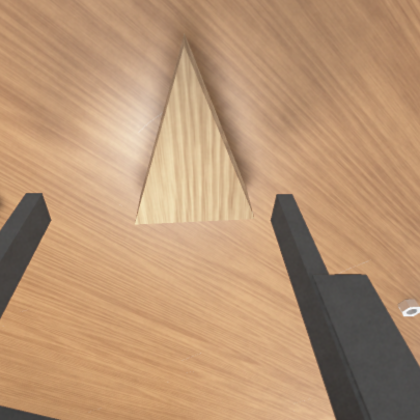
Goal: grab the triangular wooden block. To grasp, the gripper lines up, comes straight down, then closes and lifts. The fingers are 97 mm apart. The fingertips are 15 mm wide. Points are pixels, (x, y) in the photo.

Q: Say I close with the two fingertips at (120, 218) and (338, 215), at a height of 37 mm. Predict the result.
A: The fingers miss it, and close on air.
